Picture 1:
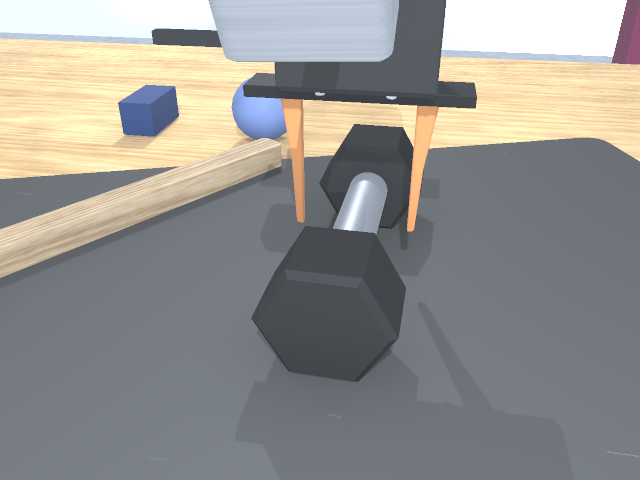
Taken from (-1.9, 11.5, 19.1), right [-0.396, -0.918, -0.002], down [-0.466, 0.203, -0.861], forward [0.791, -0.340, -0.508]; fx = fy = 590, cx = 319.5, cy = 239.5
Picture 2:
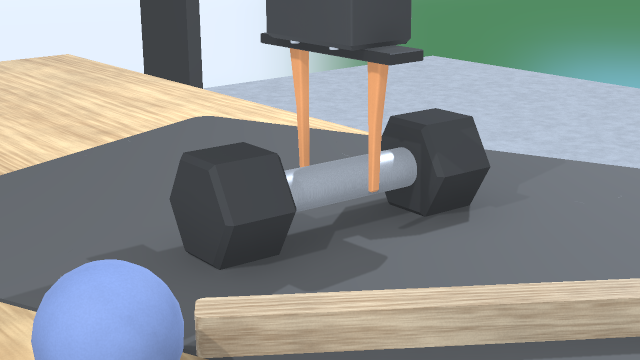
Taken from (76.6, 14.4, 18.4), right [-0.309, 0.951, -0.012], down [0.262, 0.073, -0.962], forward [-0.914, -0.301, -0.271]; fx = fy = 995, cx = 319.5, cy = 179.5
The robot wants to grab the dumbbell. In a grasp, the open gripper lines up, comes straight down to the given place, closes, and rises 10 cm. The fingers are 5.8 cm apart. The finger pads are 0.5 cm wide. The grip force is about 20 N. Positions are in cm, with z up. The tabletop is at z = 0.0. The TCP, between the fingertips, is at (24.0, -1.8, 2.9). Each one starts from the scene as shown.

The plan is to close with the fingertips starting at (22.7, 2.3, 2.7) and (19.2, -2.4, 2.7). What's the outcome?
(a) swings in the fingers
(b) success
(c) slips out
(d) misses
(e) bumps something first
a

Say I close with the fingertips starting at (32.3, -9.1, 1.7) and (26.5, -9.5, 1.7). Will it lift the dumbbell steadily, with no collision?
No.
